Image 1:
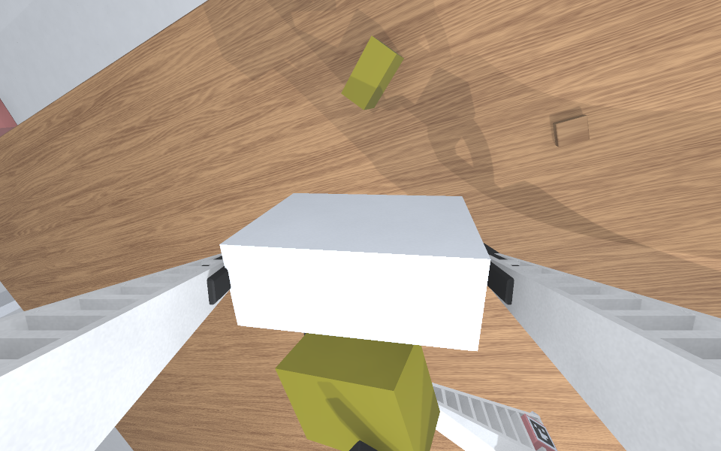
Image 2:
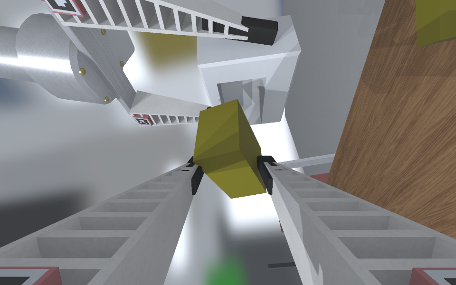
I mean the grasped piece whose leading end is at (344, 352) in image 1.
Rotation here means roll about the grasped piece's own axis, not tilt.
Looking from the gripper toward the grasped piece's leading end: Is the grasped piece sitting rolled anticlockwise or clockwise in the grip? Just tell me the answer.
Anticlockwise
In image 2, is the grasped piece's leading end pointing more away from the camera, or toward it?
Away
